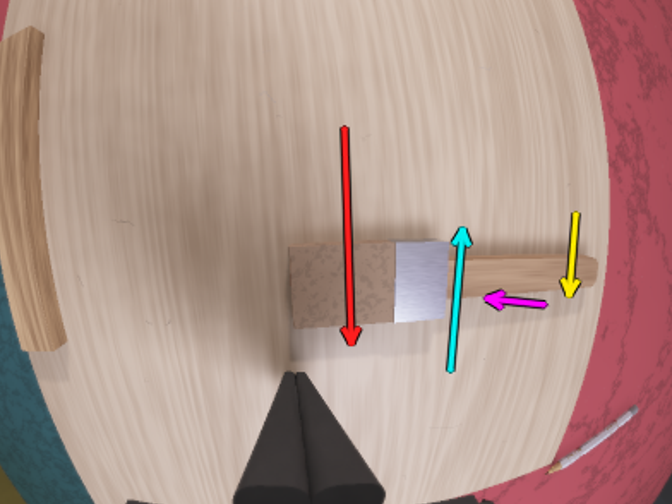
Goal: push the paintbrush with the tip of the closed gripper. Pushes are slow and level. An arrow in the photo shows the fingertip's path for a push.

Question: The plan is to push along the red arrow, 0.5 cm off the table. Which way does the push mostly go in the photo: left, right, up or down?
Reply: down

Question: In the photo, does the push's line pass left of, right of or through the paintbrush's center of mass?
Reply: Left of it

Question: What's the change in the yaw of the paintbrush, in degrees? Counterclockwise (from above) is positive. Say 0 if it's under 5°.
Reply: 28
